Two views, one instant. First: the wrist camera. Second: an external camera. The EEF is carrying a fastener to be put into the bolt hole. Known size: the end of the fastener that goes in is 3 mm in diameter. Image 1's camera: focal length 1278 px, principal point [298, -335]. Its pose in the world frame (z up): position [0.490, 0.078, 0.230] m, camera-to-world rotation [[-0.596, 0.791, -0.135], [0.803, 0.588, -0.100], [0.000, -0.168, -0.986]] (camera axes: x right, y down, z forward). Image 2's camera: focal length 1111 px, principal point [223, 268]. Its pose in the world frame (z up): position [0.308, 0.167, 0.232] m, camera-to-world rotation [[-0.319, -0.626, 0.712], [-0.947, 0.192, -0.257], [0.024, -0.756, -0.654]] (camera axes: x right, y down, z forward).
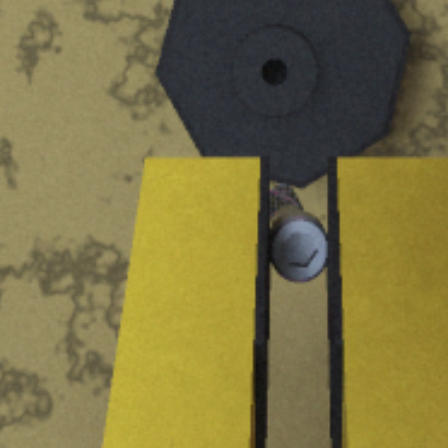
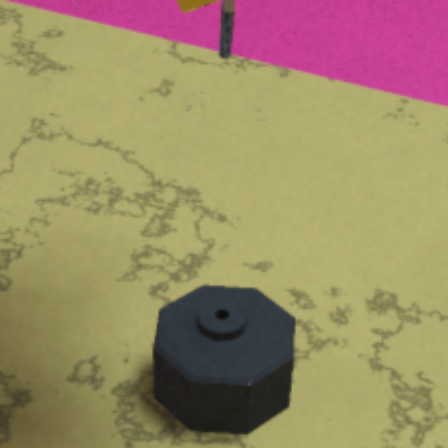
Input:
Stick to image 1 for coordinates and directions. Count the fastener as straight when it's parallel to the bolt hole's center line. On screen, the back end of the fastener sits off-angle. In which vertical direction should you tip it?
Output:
Down
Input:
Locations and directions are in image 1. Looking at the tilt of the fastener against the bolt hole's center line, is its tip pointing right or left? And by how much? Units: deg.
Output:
4° left
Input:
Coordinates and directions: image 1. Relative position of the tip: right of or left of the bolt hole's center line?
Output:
Right
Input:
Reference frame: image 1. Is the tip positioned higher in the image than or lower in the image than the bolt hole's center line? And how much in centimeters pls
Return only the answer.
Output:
0.0 cm
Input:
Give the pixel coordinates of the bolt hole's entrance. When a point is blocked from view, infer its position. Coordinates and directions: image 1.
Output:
[274, 72]
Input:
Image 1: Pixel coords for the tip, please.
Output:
[281, 200]
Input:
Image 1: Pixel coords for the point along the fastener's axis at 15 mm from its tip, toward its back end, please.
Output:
[292, 229]
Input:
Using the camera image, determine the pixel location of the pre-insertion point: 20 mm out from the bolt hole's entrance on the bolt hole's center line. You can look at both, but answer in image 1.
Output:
[271, 93]
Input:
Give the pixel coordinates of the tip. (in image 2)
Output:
[224, 55]
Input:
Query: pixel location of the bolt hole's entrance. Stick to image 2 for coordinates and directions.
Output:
[222, 314]
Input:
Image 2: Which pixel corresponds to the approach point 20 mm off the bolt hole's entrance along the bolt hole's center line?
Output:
[223, 258]
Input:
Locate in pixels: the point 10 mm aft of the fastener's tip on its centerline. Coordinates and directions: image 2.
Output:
[227, 17]
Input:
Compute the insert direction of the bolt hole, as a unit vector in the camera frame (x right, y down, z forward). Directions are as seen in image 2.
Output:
[-0.02, 0.76, 0.65]
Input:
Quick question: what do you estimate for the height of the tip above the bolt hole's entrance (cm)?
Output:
8.1
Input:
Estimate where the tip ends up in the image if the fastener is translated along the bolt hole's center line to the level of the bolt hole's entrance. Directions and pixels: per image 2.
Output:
[217, 318]
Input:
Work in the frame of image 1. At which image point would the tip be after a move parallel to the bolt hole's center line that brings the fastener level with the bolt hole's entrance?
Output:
[288, 72]
